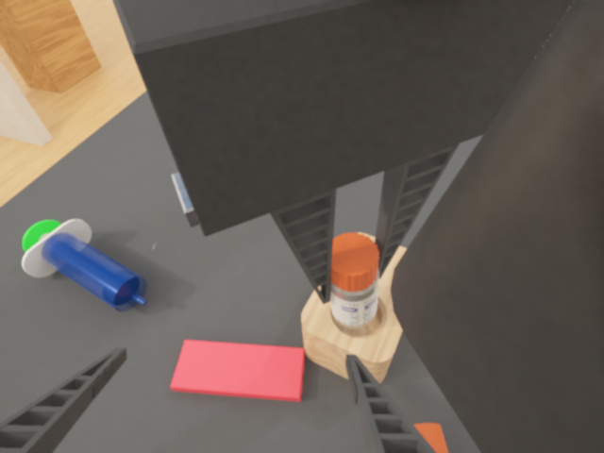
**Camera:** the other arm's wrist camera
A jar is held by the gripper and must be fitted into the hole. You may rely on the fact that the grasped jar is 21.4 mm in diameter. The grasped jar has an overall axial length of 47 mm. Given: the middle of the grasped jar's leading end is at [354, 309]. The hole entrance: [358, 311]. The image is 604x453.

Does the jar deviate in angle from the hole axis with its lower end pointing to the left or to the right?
right

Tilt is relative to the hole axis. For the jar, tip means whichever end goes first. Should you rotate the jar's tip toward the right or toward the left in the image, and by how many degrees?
Toward the left, 4°

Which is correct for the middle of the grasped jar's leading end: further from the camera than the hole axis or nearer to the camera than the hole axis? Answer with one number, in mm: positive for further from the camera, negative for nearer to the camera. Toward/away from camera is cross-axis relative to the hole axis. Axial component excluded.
-1

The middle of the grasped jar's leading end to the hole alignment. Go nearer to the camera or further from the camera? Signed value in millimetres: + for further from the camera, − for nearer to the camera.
1

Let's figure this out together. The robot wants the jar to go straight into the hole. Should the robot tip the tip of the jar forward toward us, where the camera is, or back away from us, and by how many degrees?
Forward toward us, 2 degrees.

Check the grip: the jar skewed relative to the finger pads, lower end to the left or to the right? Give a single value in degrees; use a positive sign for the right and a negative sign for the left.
5
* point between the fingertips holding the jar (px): [350, 287]
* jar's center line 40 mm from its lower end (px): [352, 263]
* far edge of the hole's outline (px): [361, 291]
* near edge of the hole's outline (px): [355, 334]
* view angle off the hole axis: 28°
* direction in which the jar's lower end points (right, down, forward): [0.13, 0.63, 0.76]
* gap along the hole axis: 3 mm
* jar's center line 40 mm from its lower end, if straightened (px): [360, 261]
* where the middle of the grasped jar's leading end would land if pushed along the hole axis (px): [353, 312]
